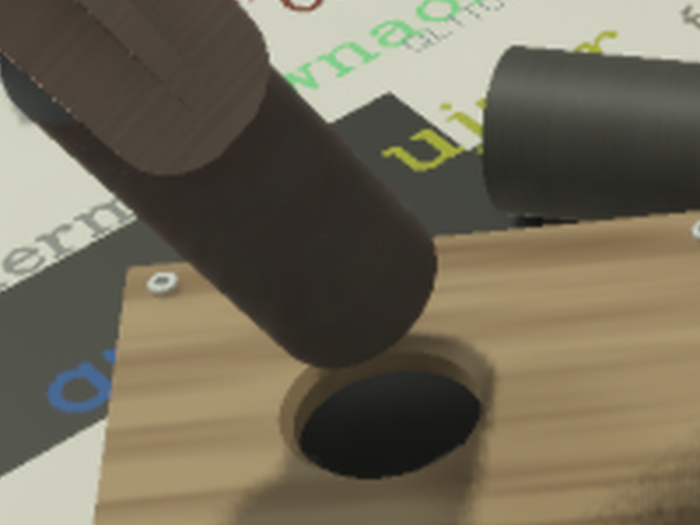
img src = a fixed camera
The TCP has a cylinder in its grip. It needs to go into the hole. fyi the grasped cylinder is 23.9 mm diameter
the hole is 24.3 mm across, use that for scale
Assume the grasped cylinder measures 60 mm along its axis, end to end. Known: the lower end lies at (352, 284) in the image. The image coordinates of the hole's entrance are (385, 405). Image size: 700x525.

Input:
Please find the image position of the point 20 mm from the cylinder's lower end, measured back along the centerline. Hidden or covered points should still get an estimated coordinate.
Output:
(272, 206)

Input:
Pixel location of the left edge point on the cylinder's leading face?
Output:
(270, 323)

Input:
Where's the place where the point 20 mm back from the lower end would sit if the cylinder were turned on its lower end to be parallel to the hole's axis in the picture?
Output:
(320, 160)

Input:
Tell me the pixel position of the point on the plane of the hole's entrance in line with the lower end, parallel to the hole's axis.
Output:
(374, 369)

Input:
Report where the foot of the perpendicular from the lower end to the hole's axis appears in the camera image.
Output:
(363, 319)

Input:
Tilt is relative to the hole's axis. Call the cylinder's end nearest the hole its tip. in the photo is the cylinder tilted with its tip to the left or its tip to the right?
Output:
right

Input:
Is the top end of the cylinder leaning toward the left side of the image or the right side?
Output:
Left side

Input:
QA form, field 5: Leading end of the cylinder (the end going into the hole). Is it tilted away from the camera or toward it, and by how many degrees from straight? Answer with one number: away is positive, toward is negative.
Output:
14.0°

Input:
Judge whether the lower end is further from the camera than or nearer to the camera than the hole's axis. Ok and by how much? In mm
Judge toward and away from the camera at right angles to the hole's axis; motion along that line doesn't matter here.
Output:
7.3 mm further

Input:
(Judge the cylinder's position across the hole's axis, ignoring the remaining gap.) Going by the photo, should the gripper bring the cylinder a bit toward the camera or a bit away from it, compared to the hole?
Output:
A bit toward the camera, 7.3 mm.
